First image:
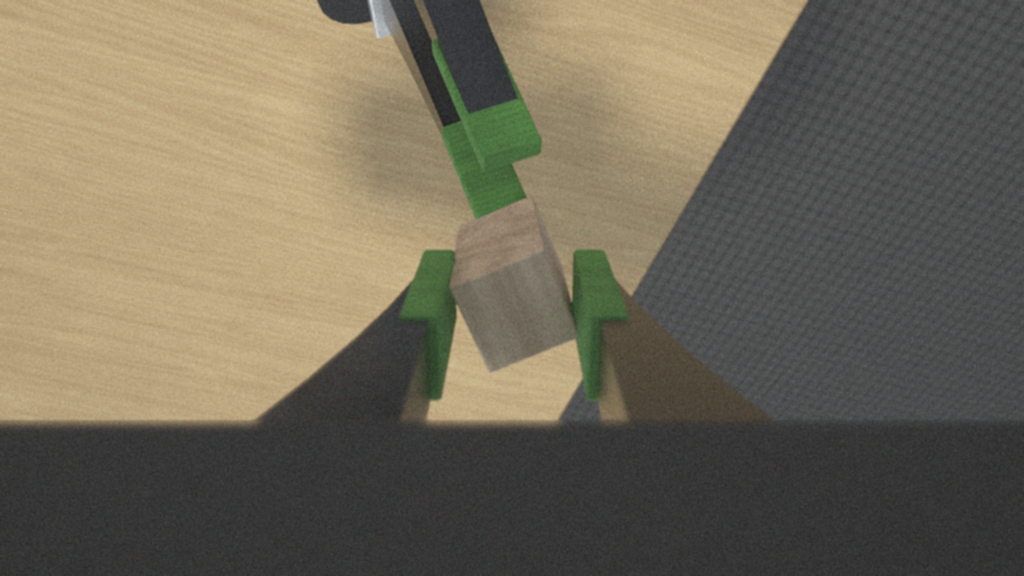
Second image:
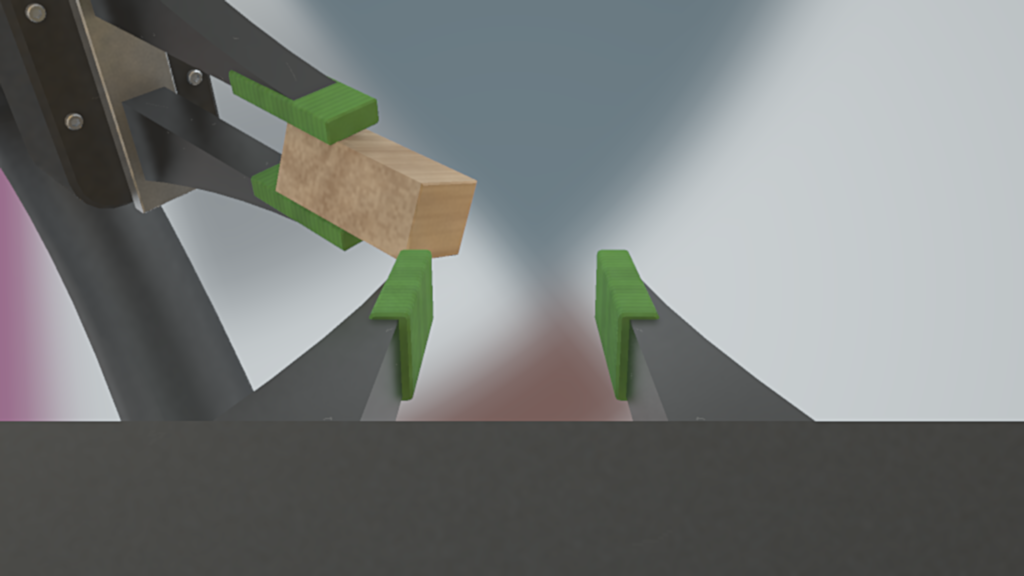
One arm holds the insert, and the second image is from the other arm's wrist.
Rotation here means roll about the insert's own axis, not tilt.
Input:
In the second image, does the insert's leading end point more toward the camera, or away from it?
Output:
toward
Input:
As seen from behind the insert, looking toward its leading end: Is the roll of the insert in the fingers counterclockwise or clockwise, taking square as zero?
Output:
counterclockwise
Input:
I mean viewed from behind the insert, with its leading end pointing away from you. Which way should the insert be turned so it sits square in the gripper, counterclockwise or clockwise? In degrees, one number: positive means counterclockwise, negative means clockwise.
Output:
-23.1
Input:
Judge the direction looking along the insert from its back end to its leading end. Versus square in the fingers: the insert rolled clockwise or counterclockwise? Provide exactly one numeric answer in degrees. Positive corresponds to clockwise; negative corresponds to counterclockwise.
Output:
-23.1
